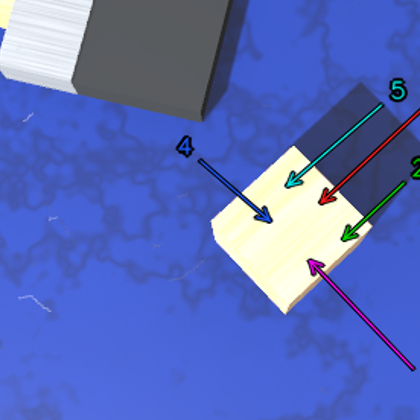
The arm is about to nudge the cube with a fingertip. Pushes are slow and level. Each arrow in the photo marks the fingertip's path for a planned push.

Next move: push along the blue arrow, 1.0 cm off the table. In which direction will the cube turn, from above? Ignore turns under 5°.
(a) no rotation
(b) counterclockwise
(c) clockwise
a
